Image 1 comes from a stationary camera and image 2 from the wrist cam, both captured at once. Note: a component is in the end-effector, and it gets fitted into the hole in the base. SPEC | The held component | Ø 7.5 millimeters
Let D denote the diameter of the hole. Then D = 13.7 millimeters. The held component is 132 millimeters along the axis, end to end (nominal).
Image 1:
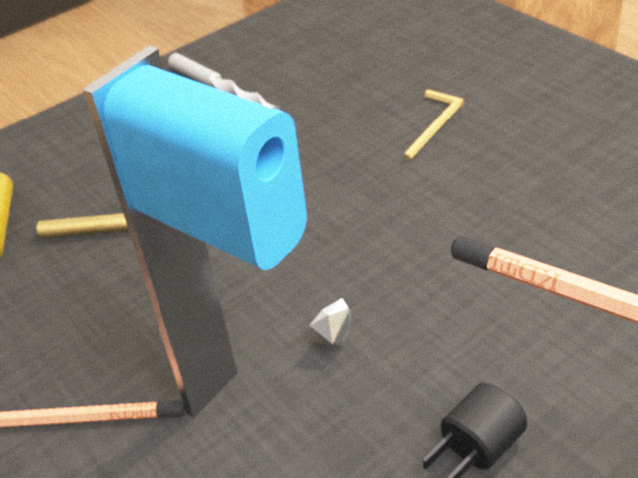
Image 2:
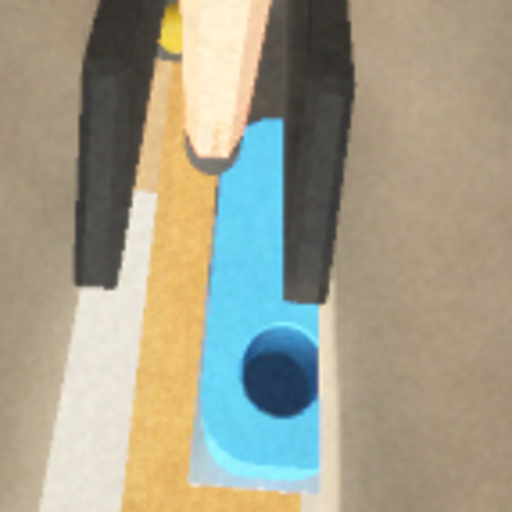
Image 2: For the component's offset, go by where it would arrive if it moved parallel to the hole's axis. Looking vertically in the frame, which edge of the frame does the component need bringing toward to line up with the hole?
The bottom edge

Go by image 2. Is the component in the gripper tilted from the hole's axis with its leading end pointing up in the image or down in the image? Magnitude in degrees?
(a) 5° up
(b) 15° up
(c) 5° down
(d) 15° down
a

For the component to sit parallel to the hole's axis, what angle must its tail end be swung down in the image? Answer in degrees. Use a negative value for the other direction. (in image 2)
-5
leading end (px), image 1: x=454, y=246
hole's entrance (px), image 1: x=271, y=159
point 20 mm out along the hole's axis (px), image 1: x=322, y=179
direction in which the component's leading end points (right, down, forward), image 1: [-0.77, -0.29, 0.56]
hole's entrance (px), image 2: x=282, y=369
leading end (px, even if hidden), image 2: x=212, y=147
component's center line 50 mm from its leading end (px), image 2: x=220, y=60
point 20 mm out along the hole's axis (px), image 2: x=289, y=355
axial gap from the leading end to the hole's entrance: 58.1 mm
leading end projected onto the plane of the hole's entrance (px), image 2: x=212, y=233
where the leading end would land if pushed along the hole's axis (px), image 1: x=304, y=186

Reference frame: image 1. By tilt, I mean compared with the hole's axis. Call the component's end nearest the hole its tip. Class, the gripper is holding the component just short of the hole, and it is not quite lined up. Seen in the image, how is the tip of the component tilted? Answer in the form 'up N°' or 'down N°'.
down 2°

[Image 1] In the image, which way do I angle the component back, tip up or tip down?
Tip up

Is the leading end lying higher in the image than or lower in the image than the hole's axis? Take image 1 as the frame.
lower

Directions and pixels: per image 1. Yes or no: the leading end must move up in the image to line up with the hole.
yes
